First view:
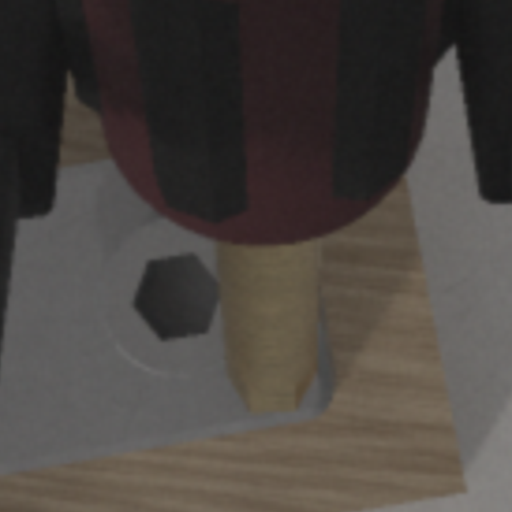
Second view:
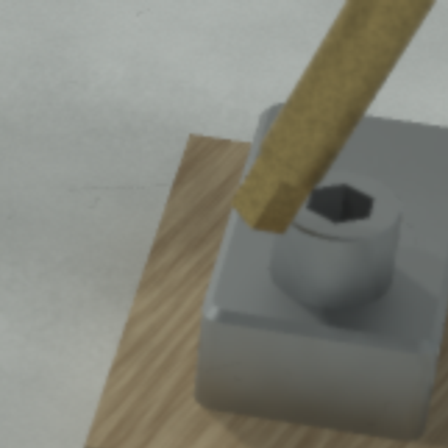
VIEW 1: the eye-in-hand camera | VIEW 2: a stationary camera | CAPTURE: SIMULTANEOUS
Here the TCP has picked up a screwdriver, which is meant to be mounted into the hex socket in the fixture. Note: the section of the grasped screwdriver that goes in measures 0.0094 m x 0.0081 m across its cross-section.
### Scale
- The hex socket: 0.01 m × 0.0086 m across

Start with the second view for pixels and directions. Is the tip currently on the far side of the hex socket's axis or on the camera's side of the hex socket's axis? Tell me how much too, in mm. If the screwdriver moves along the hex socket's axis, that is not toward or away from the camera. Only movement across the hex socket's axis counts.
8 mm to the camera's side
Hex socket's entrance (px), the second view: x=340, y=203
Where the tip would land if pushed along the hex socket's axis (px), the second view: x=259, y=227
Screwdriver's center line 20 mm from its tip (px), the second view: x=326, y=106
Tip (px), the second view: x=260, y=211
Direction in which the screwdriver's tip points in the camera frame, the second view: [-0.32, 0.54, 0.78]
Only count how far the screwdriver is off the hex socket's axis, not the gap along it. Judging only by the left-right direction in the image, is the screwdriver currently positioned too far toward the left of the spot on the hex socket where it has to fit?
Yes
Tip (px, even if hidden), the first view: x=271, y=375
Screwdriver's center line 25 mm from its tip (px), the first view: x=269, y=294
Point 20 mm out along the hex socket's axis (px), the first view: x=154, y=302
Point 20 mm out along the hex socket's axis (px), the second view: x=358, y=73
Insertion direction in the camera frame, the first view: [0.06, 0.16, 0.98]
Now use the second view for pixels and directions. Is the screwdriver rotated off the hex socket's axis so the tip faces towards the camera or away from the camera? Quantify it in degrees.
9 degrees away
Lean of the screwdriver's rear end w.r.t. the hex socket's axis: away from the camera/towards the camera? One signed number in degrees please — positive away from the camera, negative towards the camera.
-9
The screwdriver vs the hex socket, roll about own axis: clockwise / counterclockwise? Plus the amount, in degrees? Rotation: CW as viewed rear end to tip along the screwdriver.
8 degrees clockwise
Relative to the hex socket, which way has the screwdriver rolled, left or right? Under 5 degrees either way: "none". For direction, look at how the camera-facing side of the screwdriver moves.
Left
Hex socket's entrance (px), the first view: x=177, y=296
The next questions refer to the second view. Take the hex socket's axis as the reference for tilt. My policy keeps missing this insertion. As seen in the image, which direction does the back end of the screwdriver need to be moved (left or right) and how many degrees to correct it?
Left, 20 degrees
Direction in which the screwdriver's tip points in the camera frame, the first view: [0.01, 0.51, 0.86]
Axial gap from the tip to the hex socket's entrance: 3 mm
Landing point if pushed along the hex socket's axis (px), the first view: x=273, y=374
